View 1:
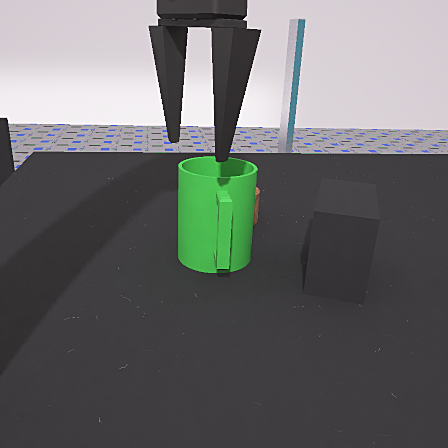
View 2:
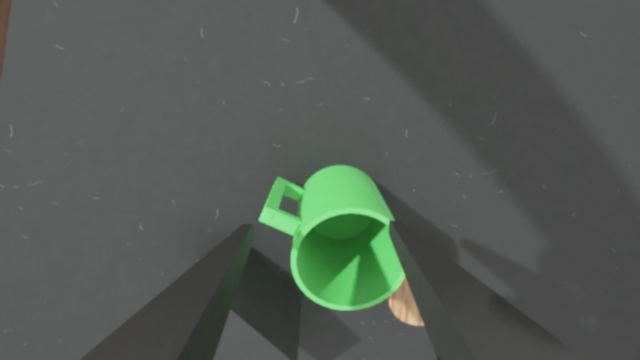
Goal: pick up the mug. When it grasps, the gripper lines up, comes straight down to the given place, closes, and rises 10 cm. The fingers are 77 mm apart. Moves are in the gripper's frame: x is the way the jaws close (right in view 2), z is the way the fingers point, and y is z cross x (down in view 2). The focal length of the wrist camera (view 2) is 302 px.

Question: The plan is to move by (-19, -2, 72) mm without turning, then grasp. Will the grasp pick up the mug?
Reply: No

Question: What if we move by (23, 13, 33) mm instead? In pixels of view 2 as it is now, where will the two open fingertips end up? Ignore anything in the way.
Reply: (297, 222) and (409, 220)

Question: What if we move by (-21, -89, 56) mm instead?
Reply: (226, 68) and (344, 65)

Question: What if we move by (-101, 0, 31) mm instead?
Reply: (112, 211) and (227, 208)

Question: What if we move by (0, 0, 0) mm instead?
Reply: (253, 229) and (388, 226)

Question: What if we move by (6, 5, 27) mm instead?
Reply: (271, 216) and (387, 214)

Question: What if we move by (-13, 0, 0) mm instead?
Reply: (231, 230) and (366, 227)

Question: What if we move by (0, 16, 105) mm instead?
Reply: (278, 191) and (362, 189)

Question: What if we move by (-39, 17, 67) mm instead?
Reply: (224, 210) and (320, 208)
